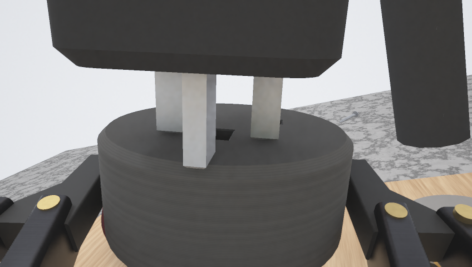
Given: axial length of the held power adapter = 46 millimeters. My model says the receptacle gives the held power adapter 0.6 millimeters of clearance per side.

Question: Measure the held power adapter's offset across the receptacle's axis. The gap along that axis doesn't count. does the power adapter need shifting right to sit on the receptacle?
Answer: yes

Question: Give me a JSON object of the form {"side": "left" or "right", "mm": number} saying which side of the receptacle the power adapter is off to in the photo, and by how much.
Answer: {"side": "left", "mm": 4}

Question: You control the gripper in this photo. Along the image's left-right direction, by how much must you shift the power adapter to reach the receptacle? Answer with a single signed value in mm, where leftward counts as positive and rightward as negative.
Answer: -4 mm

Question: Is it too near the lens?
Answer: Yes

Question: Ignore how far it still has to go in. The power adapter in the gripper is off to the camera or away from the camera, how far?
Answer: To the camera, 19 mm.
